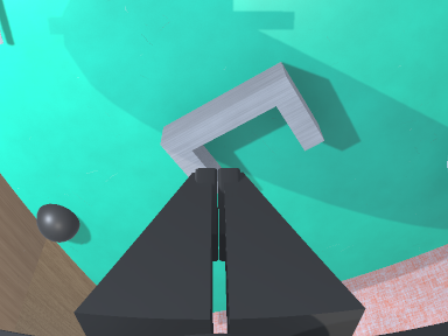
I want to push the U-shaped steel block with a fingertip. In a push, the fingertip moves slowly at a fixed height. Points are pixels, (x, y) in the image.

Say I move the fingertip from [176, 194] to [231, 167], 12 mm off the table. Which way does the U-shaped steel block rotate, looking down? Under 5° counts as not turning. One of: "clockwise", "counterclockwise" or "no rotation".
counterclockwise
